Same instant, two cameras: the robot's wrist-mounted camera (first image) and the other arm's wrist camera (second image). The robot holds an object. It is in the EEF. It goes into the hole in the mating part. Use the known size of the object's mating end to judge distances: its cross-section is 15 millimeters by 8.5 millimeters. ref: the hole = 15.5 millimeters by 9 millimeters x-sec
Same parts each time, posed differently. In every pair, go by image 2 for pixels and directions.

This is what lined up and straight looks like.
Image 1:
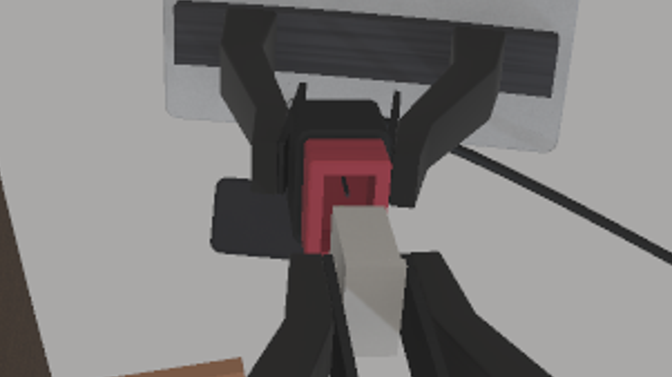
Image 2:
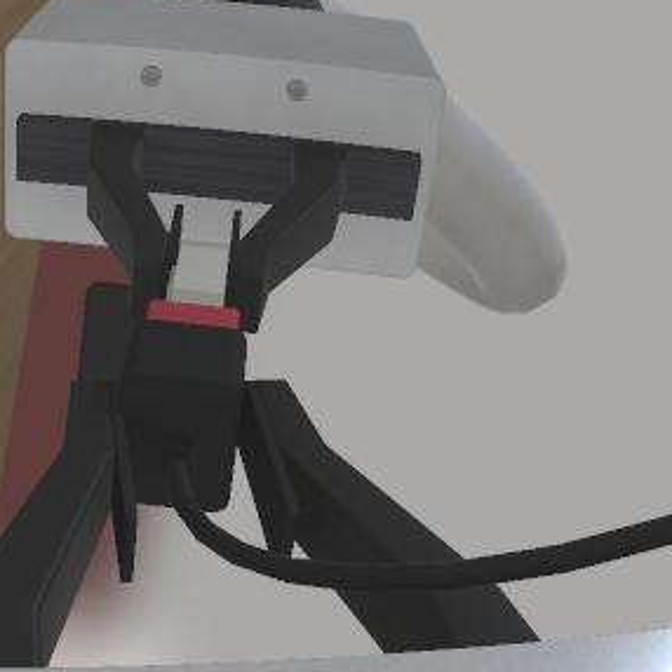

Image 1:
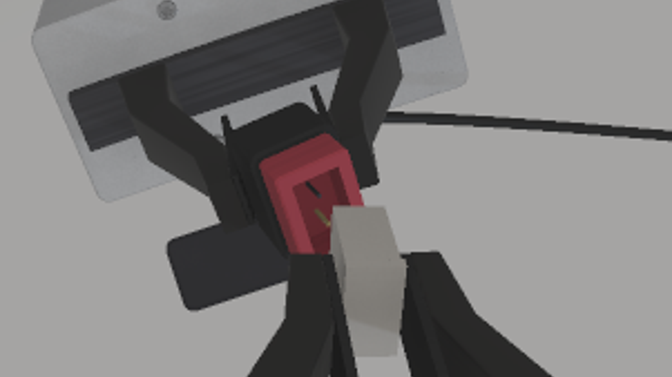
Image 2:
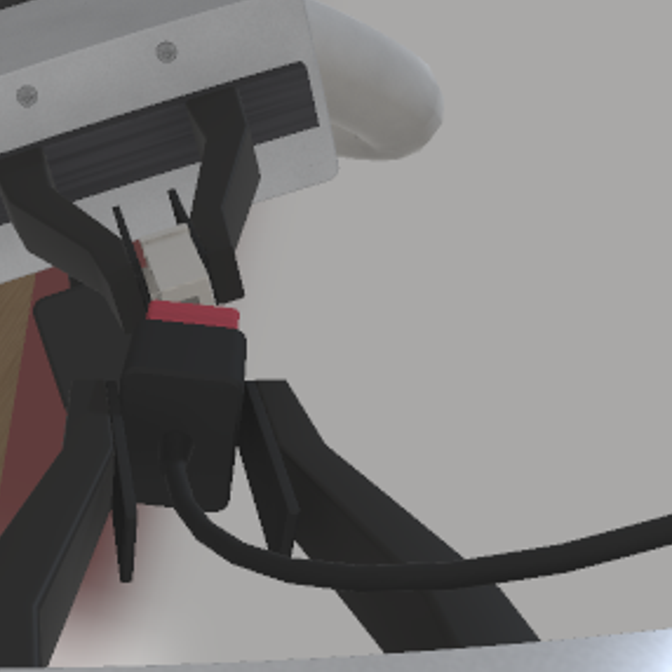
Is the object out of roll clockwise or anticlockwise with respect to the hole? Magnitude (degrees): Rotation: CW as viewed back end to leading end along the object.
Clockwise, 18°
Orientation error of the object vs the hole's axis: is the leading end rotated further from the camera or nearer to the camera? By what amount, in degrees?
0°
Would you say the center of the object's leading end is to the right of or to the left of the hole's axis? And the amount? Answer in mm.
0 mm
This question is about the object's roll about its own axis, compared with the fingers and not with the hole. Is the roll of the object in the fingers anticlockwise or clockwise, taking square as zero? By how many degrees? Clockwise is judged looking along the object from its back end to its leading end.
0°
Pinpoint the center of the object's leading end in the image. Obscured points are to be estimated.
(194, 320)
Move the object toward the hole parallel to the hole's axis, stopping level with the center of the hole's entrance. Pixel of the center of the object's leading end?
(188, 359)

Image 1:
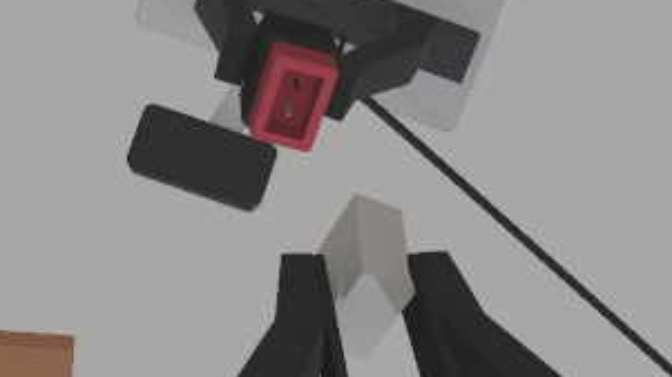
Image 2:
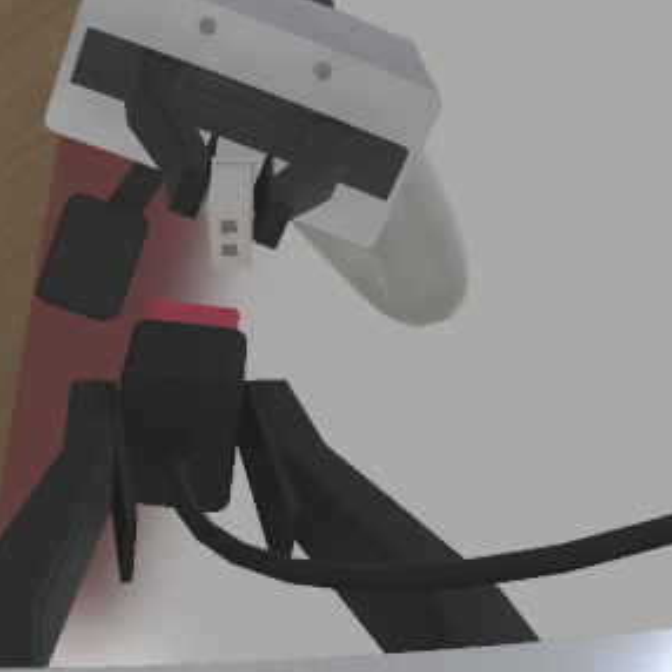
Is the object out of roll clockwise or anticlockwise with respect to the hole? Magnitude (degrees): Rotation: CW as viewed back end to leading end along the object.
Clockwise, 7°
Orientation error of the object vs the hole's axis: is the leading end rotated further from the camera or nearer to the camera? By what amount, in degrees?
Further, 11°
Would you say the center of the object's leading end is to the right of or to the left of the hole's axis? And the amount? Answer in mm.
Right, 4 mm
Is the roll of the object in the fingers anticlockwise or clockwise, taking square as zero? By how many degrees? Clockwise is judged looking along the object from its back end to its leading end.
Clockwise, 23°
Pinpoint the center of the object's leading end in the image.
(229, 238)
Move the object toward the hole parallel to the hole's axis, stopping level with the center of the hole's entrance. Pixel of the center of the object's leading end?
(212, 389)

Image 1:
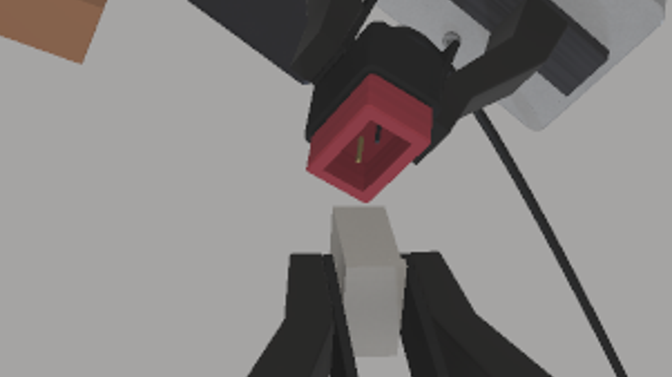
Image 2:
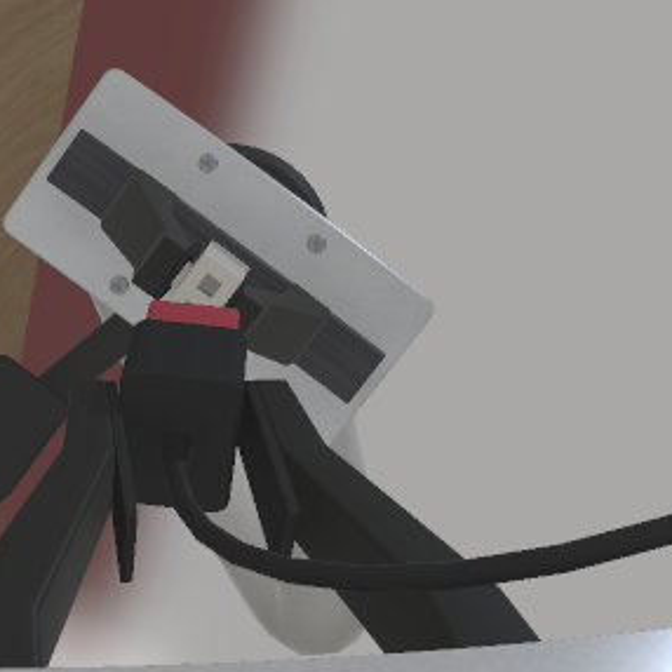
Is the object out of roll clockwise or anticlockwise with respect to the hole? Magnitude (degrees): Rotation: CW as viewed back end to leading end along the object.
Anticlockwise, 30°
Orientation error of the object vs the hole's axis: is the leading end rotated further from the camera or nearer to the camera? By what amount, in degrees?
Nearer, 20°
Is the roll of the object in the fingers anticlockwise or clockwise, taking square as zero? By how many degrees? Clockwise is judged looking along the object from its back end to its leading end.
0°
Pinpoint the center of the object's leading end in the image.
(199, 299)
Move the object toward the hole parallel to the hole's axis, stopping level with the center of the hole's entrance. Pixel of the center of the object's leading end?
(189, 359)

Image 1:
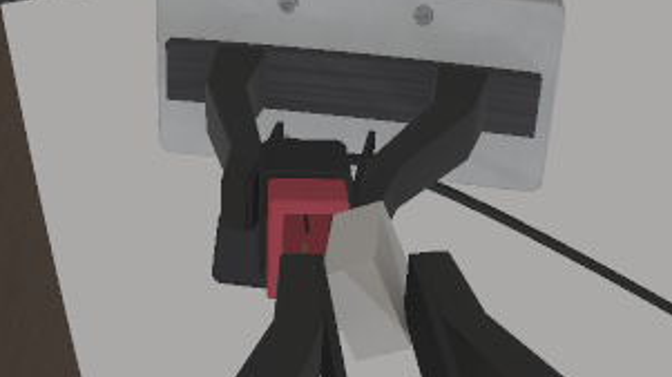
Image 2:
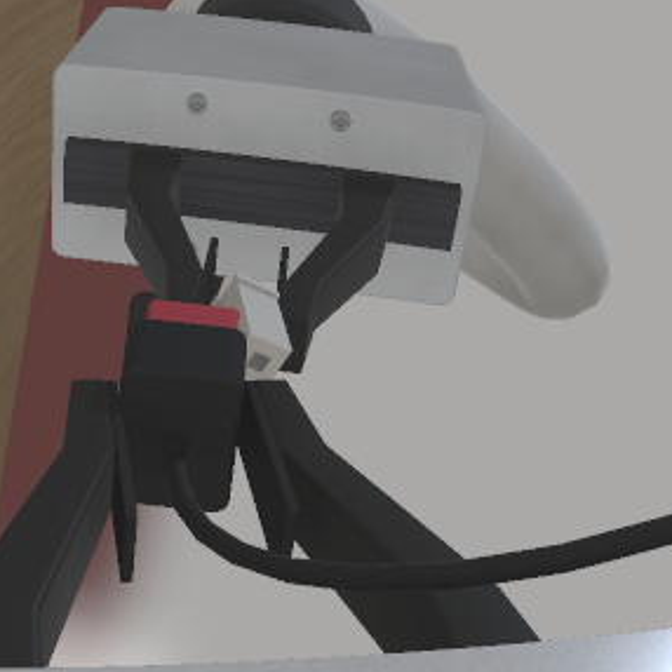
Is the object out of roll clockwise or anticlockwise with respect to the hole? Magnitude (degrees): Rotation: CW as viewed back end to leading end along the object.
Anticlockwise, 24°
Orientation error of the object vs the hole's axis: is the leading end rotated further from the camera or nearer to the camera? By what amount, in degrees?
Further, 3°
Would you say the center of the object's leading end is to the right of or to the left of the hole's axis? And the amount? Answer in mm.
Right, 10 mm
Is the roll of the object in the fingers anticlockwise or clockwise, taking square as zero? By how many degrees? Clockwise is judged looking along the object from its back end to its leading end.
Anticlockwise, 25°
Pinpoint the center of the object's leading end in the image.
(249, 375)
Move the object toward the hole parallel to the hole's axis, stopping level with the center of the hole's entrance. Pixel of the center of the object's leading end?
(246, 413)
